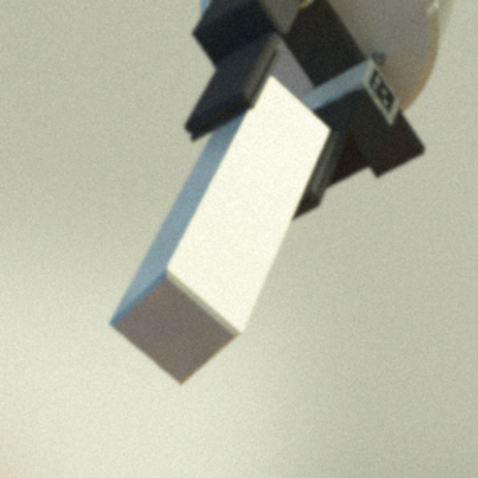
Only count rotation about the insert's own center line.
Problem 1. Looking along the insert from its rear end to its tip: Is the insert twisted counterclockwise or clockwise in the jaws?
Clockwise
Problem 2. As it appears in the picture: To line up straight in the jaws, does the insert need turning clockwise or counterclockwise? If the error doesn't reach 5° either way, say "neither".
Clockwise
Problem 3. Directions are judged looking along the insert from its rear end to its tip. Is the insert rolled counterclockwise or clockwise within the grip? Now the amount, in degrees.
Clockwise, 14°
